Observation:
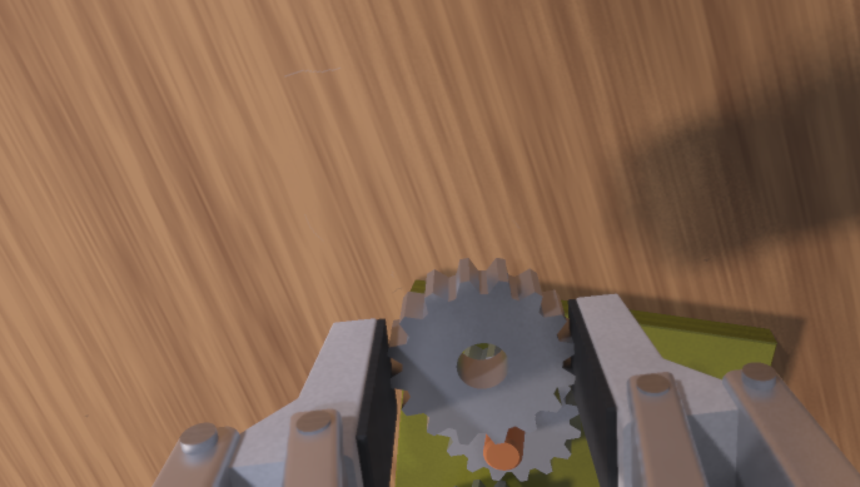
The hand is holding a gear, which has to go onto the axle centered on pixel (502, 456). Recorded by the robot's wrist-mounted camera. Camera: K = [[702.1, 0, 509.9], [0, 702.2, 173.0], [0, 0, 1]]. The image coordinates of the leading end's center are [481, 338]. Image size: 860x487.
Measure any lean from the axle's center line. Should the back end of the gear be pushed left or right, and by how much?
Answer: Left, 8°
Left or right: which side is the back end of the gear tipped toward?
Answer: Right
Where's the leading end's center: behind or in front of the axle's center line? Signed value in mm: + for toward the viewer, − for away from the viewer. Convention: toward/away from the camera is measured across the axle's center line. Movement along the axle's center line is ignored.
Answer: 31.6
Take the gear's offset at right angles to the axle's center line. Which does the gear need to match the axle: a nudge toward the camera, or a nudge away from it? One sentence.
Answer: It needs a nudge away from the camera.
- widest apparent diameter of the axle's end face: 33 px
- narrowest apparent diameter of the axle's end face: 27 px
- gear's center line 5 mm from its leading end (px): [482, 352]
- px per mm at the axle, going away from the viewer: 3.9
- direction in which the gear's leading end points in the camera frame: [-0.07, -0.31, 0.95]
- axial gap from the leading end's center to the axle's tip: 7.0 mm
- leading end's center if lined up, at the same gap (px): [499, 479]
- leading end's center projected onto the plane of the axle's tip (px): [485, 320]
